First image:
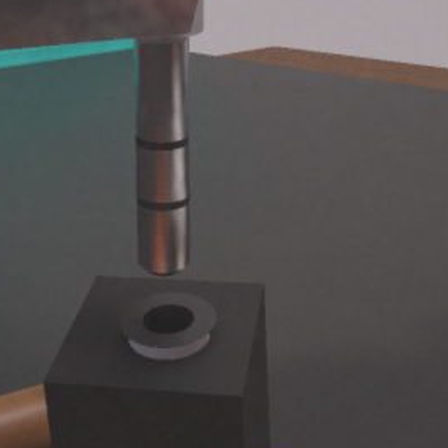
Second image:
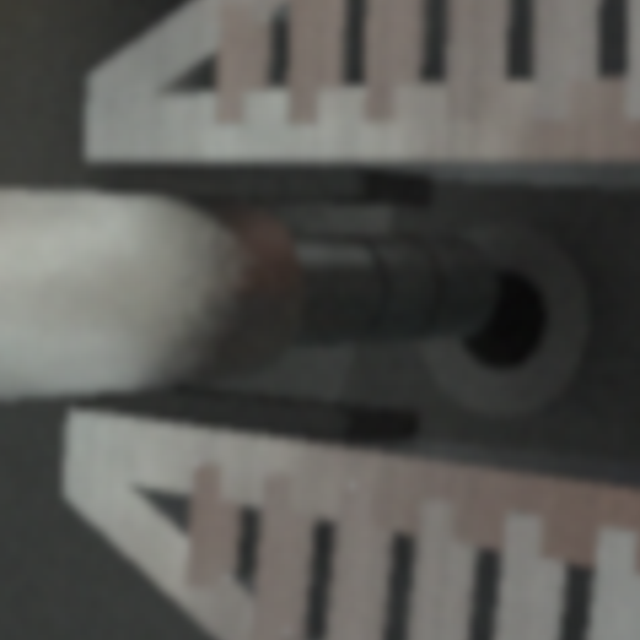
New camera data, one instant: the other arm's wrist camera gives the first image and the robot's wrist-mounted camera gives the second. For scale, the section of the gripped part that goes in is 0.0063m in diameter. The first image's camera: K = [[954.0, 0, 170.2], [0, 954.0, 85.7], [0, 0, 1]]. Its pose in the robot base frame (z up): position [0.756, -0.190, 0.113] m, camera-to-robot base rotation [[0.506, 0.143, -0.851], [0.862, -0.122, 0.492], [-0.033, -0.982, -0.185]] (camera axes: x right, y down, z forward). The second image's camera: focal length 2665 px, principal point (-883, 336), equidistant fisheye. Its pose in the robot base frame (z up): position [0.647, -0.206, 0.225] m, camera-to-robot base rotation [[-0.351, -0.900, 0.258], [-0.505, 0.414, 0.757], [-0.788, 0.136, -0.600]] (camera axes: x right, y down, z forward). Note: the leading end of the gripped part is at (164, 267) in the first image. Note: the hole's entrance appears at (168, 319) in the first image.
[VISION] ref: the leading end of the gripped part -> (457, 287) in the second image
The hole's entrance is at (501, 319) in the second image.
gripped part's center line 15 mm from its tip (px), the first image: (162, 152)
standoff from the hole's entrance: 9 mm
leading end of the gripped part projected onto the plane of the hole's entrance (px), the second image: (503, 291)

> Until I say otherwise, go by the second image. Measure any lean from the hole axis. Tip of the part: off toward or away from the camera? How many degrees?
Toward, 3°

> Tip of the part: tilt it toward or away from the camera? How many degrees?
Away, 3°
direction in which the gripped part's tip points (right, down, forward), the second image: [0.80, -0.02, 0.60]
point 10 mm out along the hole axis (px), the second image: (447, 315)

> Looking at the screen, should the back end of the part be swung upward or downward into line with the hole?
upward

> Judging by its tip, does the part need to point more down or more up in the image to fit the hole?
down
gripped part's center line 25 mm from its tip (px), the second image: (271, 289)

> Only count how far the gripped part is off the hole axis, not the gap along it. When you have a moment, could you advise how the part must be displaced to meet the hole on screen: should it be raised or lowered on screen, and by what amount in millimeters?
Lowered, 2 mm
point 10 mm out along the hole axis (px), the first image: (162, 249)
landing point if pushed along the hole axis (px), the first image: (168, 327)
